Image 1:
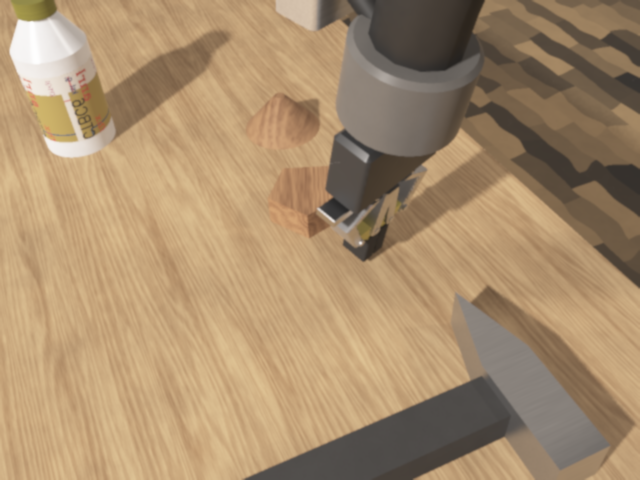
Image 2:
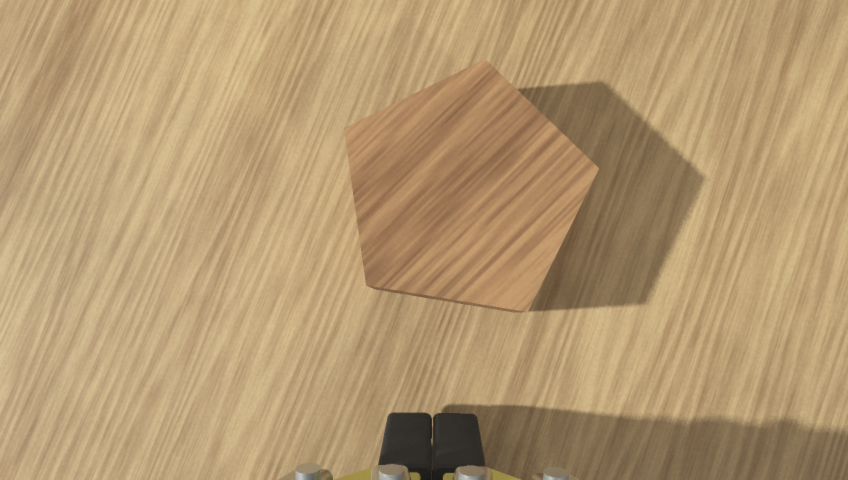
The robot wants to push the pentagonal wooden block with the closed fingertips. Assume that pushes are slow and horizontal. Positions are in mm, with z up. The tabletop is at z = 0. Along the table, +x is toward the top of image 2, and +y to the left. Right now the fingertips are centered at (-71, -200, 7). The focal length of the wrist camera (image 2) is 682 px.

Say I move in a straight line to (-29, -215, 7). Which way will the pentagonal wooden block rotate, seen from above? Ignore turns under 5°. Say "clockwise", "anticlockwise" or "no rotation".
anticlockwise
